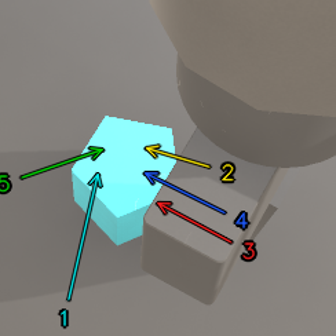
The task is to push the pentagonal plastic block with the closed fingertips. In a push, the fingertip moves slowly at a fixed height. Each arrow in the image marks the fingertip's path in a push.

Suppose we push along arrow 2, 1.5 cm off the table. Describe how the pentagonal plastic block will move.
It slides, and turns counterclockwise by about 35° (seen from above).
